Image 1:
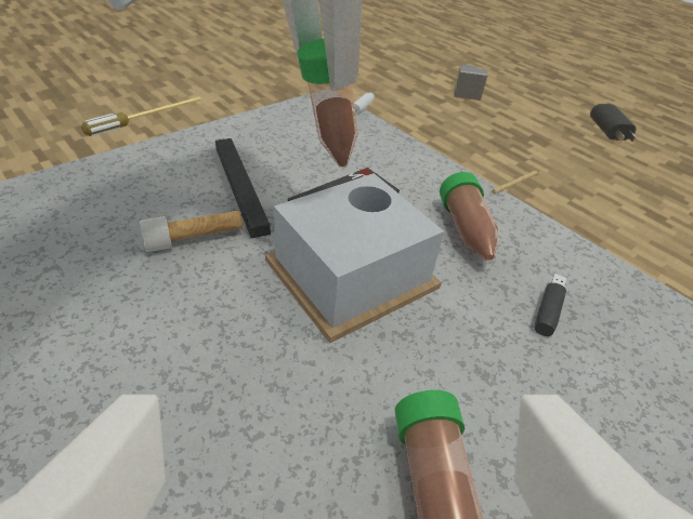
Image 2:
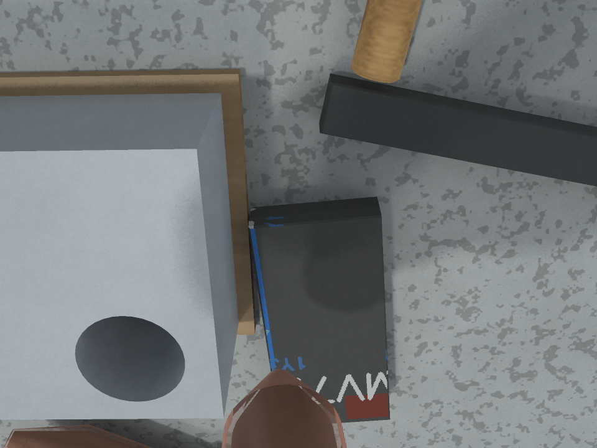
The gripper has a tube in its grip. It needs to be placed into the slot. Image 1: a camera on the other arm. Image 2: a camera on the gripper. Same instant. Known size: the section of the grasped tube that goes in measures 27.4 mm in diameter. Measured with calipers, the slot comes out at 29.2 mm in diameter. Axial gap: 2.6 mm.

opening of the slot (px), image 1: (369, 198)
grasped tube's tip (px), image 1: (343, 165)
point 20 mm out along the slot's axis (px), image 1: (373, 173)
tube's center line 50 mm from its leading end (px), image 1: (332, 100)
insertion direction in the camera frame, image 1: [-0.07, 0.74, 0.67]
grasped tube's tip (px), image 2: (279, 380)
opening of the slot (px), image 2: (130, 360)
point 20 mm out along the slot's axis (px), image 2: (109, 416)
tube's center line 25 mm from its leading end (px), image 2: (283, 438)
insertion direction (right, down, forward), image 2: [0.01, -0.47, 0.88]
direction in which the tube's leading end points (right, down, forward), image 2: [-0.07, -0.29, 0.96]
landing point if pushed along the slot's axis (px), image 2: (279, 373)
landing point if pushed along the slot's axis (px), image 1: (342, 168)

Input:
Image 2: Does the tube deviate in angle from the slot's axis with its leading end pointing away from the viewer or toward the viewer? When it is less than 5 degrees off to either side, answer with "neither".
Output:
away

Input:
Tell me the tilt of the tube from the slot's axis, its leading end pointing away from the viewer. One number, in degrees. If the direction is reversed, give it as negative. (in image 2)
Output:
12

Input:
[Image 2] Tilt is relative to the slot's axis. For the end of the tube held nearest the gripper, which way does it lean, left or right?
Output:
right

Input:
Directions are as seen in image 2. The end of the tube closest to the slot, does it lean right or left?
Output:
It leans left.

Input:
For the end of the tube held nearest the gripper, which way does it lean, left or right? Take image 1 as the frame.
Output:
left

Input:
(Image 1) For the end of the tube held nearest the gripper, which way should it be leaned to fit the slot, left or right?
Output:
right
